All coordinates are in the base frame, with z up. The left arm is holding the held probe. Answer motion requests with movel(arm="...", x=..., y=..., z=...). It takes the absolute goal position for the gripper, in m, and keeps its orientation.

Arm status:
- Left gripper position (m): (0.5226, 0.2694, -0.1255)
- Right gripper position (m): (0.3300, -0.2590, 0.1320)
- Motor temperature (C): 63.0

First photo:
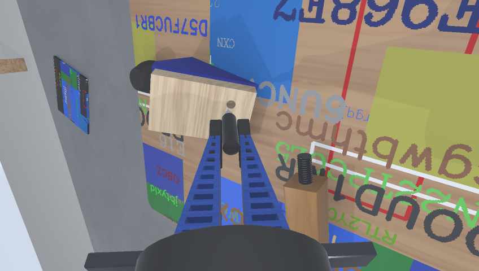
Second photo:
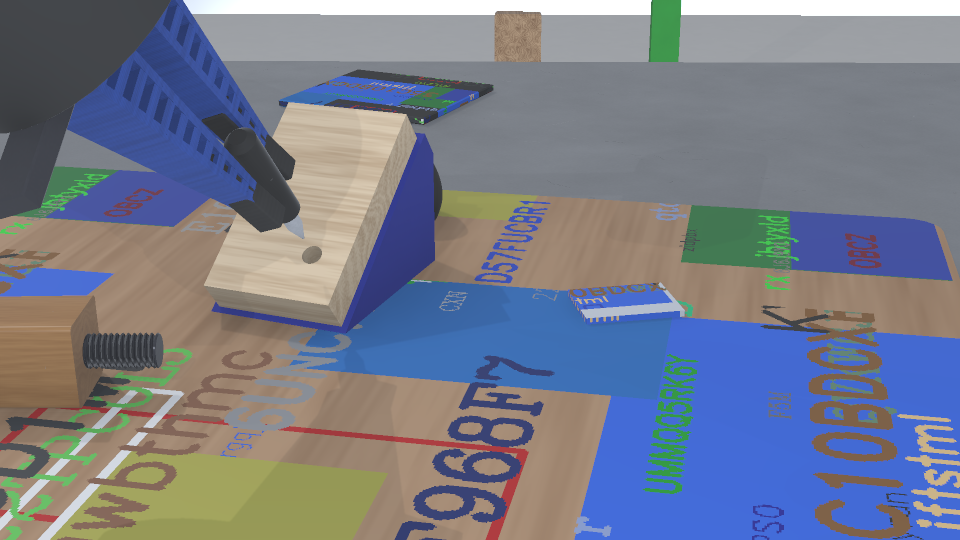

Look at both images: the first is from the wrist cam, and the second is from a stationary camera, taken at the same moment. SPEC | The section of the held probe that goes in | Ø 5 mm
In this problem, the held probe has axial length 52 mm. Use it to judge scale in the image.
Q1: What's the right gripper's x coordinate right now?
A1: 0.3300 m
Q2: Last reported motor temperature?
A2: 63.0 C
